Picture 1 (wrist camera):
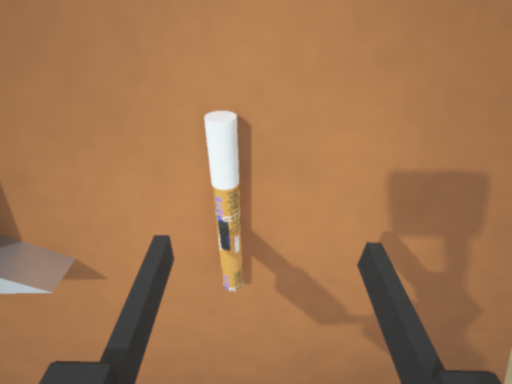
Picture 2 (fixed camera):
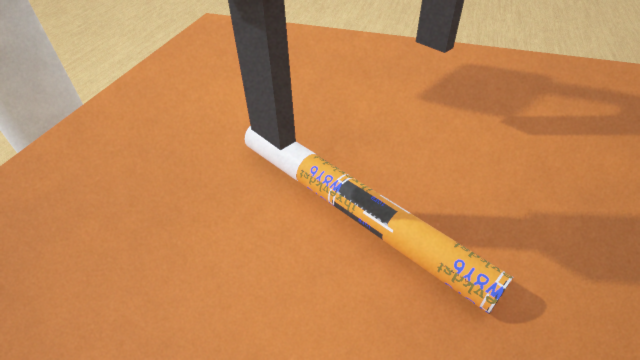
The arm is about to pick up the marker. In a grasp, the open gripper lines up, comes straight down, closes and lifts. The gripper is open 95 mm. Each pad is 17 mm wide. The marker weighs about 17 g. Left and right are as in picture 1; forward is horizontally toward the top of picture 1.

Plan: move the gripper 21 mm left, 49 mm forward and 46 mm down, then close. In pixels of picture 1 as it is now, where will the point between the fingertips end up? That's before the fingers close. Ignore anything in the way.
[227, 121]

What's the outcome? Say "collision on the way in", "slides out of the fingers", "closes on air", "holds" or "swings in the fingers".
holds
